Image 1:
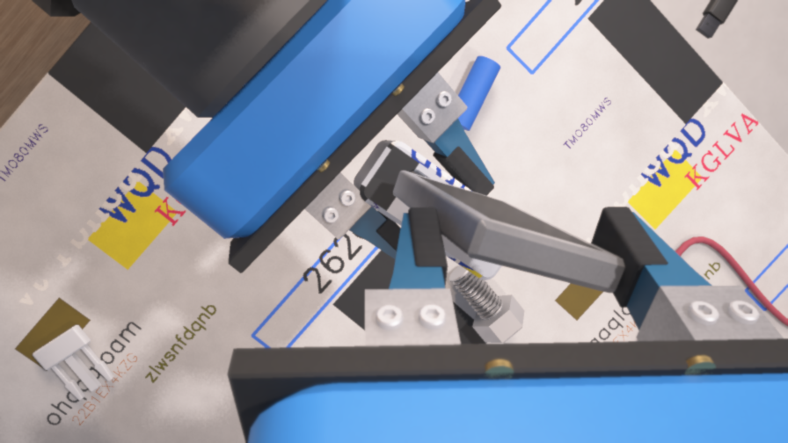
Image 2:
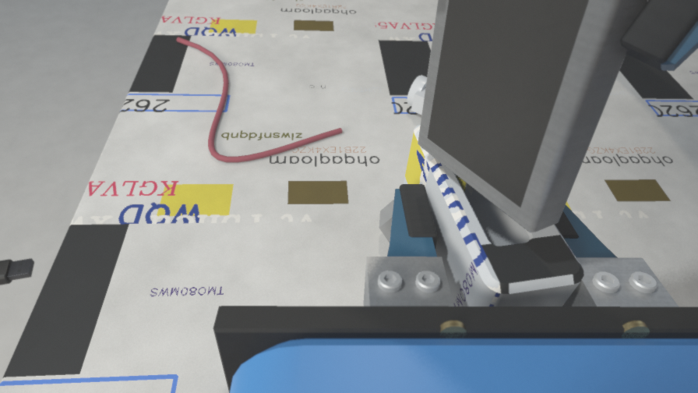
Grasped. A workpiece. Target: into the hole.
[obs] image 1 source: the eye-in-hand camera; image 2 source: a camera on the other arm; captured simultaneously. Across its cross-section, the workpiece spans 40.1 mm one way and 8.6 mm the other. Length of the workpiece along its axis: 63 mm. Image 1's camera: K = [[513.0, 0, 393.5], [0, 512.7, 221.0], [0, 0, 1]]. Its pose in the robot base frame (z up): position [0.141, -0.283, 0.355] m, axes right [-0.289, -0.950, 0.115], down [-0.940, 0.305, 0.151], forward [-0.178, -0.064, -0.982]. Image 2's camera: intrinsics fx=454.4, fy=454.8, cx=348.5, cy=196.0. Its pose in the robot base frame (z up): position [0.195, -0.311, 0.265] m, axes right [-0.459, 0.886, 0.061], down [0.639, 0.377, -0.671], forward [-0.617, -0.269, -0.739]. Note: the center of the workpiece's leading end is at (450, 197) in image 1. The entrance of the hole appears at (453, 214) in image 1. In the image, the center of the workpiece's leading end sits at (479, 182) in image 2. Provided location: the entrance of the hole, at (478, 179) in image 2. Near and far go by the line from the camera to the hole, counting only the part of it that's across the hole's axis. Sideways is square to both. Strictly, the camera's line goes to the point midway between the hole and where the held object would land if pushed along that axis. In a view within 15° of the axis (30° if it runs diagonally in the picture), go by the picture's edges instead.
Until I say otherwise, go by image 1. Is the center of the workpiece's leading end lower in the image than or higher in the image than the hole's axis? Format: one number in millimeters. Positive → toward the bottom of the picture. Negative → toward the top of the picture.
-4.3
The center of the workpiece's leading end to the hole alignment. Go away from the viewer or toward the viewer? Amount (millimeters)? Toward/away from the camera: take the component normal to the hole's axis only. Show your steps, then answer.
Image 1: tip at (450, 197), hole at (453, 214)
Image 2: tip at (479, 182), hole at (478, 179)
Let g be the gap along the axis, d the offset away from image 1's camera, and s the offset downward in image 1
s ≈ -4.3 mm
In image 1 it looks -4.0 mm out along the axis: 0.3 g + 0.95 d + 0.04 s = -4.0
In image 2 it looks -0.6 mm out along the axis: 0.76 g + 0.49 d + 0.42 s = -0.6
Solving: g = 5.3 mm, d = -5.7 mm
So: Away, 5.7 mm
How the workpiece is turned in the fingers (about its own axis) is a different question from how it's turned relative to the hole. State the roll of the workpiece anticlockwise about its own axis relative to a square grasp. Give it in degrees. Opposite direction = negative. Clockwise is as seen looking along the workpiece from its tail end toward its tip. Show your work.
Across its tip, its midline runs from (447, 206) to (453, 189)
Square in the fingers, that would run from (449, 206) to (450, 189)
So it's rolled about 18° clockwise
So: -18
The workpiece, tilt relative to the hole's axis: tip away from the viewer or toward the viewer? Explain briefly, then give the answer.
If it were straight, the workpiece would be seen about 16° from end-on
It's seen about 25° from end-on
Its tail end leans 25 - 16 = 9° away from the viewer, so its tip points toward the viewer
So: Toward
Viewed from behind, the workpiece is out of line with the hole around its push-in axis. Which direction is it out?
Counterclockwise
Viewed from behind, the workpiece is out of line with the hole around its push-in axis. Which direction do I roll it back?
Clockwise
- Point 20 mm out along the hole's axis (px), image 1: (470, 224)
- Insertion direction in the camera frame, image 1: [-0.14, -0.17, 0.98]
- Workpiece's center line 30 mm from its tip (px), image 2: (510, 58)
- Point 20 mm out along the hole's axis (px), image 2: (501, 115)
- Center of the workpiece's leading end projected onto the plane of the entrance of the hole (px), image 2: (473, 197)
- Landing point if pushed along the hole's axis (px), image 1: (446, 195)
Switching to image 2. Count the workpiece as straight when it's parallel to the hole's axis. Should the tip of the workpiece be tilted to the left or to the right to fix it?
The tip should be tilted to the left.
